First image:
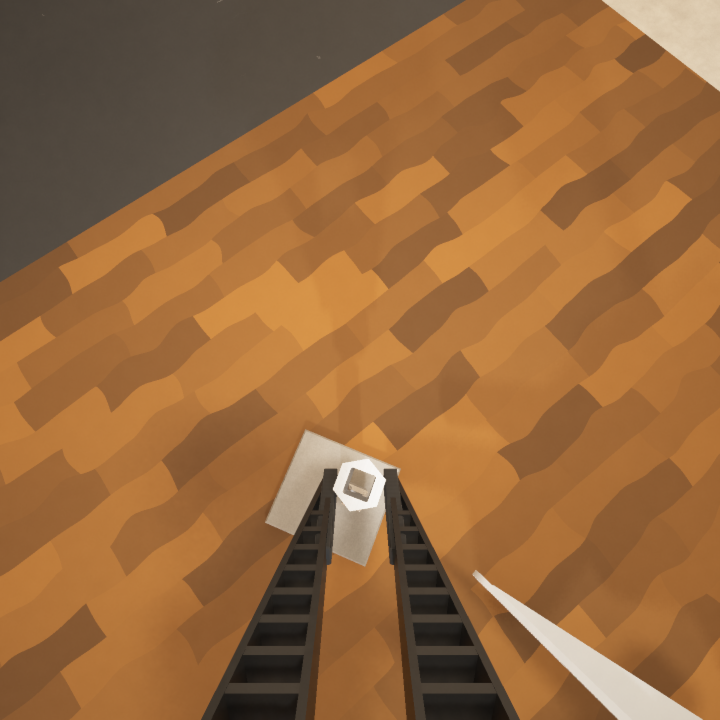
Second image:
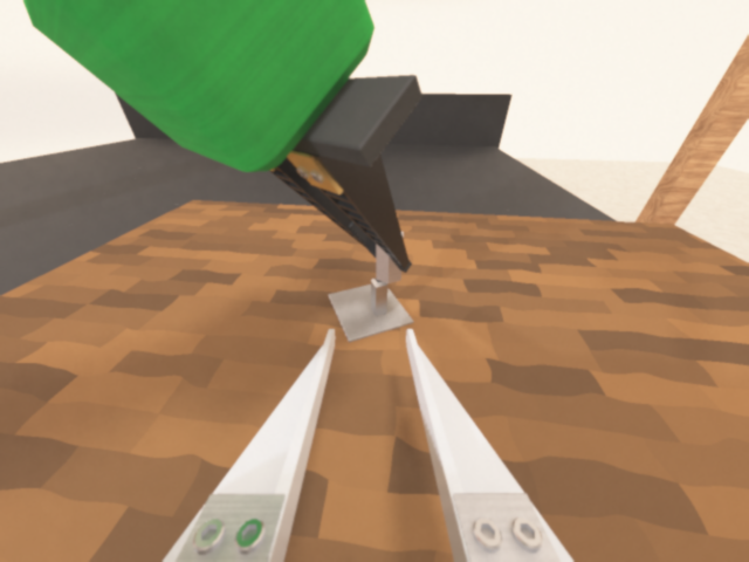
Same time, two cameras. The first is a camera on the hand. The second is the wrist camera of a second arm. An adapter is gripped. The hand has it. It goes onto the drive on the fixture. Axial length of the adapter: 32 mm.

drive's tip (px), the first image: (354, 497)

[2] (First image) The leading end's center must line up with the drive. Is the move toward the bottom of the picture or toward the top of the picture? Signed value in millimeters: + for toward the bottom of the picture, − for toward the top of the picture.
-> +6.5

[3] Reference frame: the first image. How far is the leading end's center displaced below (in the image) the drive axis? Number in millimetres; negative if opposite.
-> -6.5
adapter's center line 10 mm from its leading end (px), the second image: (389, 263)
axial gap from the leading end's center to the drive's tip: 1.5 mm
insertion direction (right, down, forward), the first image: [-0.01, 0.26, 0.97]
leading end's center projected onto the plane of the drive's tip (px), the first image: (361, 482)

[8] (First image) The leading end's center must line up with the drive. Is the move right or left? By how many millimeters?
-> 3.0 mm left

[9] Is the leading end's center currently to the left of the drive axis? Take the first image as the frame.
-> no
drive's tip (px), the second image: (379, 279)
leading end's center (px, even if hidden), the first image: (361, 482)
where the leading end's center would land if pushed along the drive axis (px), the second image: (388, 278)

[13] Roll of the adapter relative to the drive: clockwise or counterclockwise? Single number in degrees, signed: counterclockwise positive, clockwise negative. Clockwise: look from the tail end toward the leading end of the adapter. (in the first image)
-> +2
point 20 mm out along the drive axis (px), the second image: (380, 255)
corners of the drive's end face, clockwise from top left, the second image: (372, 278), (382, 275), (386, 281), (376, 284)
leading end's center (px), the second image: (389, 276)
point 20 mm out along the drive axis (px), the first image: (354, 501)
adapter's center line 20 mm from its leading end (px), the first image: (360, 483)
